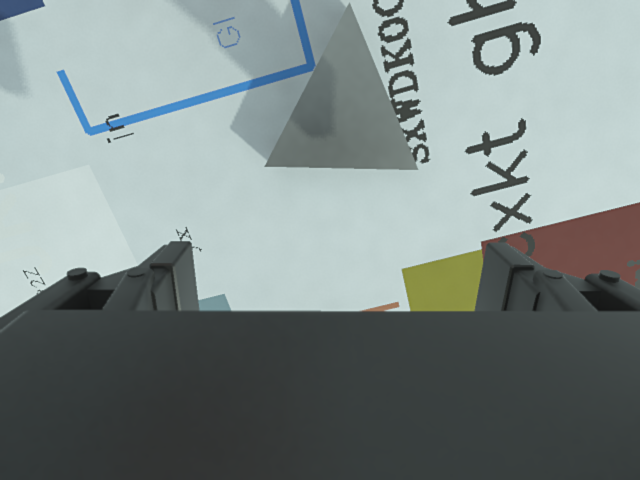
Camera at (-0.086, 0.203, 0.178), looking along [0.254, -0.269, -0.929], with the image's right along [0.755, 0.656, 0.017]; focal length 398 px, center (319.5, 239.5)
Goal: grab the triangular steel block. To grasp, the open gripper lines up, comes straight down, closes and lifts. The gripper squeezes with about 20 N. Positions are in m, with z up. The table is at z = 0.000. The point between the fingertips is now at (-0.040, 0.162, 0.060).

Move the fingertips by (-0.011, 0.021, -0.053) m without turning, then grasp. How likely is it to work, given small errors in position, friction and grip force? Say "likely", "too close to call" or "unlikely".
likely

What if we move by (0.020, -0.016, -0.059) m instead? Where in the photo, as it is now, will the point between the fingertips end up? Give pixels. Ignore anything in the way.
(339, 268)

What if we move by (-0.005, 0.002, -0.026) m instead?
(327, 236)

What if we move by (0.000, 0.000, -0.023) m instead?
(335, 250)

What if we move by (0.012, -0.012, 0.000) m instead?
(341, 321)

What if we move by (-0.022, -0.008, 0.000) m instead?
(270, 255)

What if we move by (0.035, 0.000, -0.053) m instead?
(386, 269)

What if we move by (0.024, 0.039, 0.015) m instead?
(495, 259)
